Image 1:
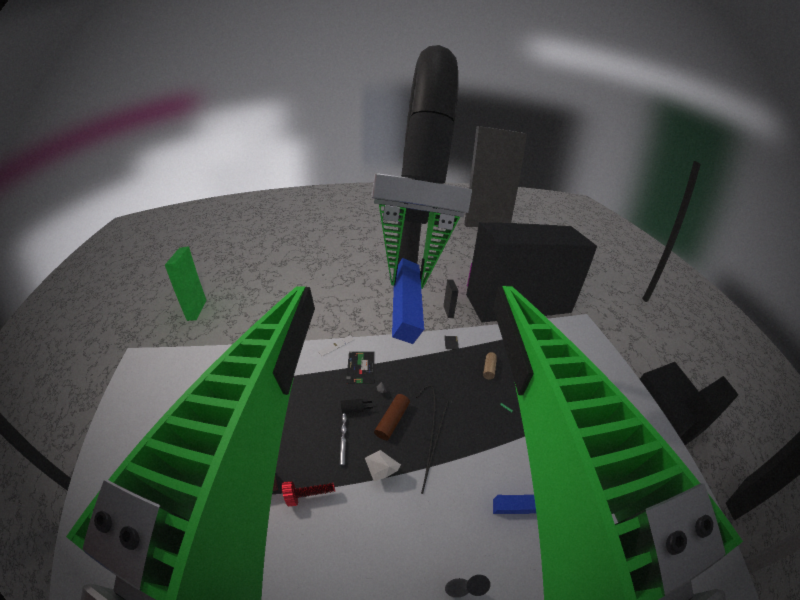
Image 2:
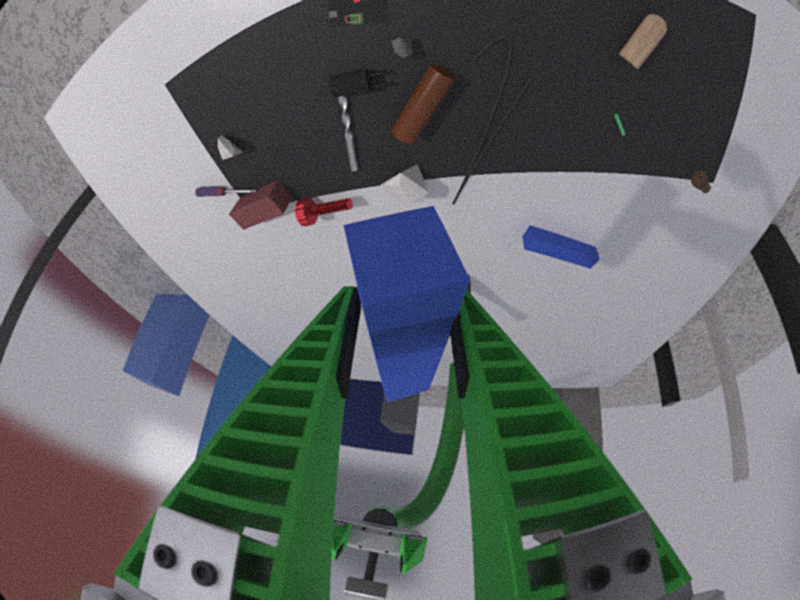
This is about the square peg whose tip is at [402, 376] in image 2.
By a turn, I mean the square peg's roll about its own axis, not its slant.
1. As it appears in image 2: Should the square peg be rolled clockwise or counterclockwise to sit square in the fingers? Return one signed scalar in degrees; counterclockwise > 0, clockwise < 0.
-17
